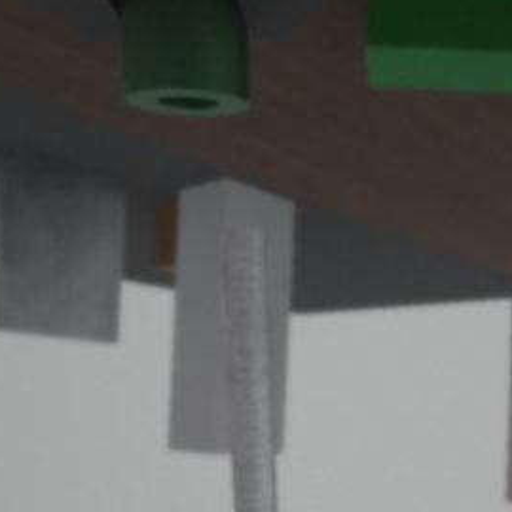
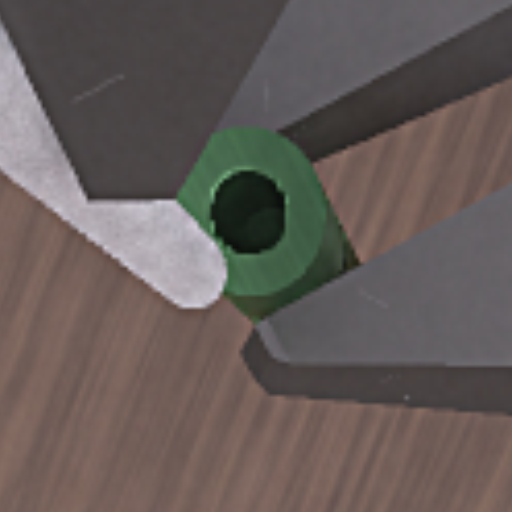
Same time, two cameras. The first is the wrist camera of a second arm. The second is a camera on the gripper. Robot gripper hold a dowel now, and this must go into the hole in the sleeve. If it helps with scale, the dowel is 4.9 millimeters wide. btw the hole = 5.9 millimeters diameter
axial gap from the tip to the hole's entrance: 11.7 mm

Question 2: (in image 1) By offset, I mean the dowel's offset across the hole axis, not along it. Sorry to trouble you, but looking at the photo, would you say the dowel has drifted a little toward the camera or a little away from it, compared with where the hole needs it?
away

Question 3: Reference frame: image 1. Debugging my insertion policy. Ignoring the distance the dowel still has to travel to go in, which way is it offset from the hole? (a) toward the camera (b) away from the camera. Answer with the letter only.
b
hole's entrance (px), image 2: [248, 212]
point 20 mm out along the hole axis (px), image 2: [201, 149]
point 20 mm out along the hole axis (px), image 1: [199, 310]
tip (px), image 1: [244, 229]

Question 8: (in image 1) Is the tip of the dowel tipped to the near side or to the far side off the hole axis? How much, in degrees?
0.4° to the far side
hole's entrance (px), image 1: [188, 103]
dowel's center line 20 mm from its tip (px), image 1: [252, 413]
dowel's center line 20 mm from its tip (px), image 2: [128, 213]
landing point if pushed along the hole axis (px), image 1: [240, 113]
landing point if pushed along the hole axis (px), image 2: [219, 295]
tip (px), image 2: [191, 270]

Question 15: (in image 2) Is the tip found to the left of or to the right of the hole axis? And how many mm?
2.5 mm left

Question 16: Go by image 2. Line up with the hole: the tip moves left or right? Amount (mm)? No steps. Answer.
2.5 mm right
